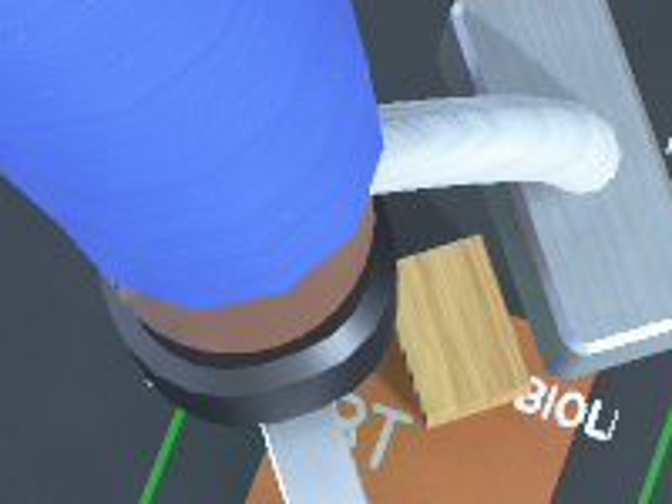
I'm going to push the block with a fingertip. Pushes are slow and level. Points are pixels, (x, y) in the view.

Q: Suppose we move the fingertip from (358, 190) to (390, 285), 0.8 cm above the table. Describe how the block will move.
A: It slides, and turns counterclockwise by about 10° (seen from above).

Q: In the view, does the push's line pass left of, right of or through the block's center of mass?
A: Left of it

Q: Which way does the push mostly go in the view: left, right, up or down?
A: down
